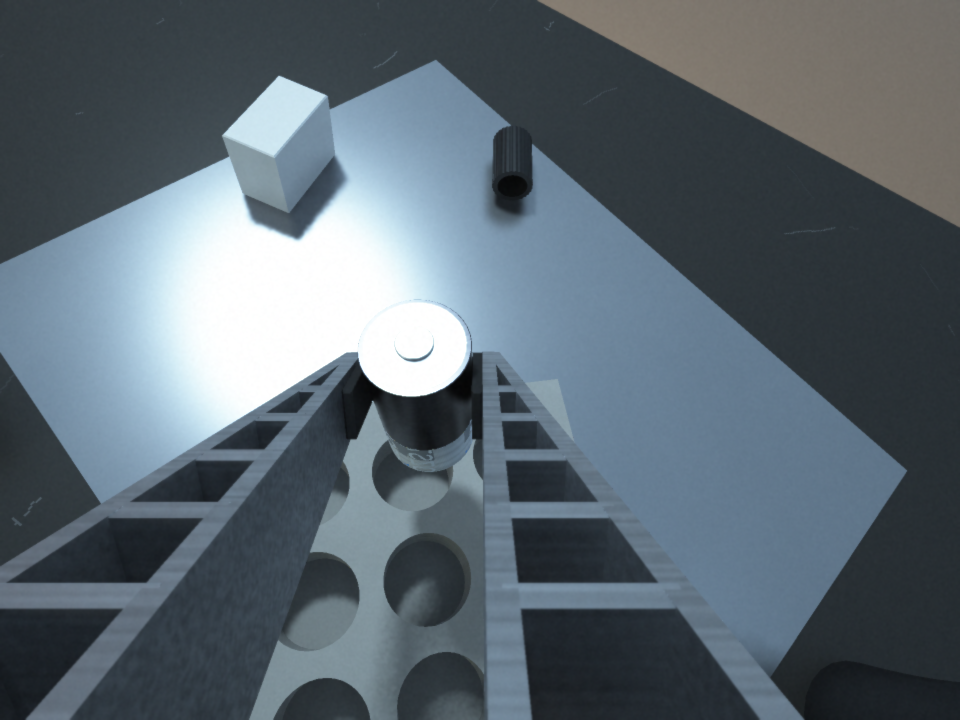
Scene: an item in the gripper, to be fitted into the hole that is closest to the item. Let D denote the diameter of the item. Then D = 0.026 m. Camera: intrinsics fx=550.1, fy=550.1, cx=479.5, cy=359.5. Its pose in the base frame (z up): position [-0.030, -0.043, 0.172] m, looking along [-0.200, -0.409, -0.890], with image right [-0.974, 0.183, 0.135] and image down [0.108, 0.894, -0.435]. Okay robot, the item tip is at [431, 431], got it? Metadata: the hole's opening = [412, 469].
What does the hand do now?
Swing the item's top 8.1° right and 3.5° towards the camera, pivoting on its lower end. Move the item 0.0042 m left and 0.0037 m towards the camera. Then guide it straight in.
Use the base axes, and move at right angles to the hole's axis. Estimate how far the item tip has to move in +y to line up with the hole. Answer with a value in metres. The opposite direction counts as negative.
0.0024
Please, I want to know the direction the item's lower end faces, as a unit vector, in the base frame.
[-0.12, 0.10, -0.99]
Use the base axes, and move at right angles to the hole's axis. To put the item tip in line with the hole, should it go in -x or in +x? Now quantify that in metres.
0.0051 m +x
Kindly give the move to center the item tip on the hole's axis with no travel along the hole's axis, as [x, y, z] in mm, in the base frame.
[5.1, 2.4, 0.0]
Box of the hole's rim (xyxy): [371, 431, 453, 511]
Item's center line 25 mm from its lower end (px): [424, 394]
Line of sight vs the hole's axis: 14.6°
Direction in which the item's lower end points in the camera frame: [0.00, 0.50, 0.86]
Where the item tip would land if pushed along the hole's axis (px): [426, 461]
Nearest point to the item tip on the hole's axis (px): [416, 440]
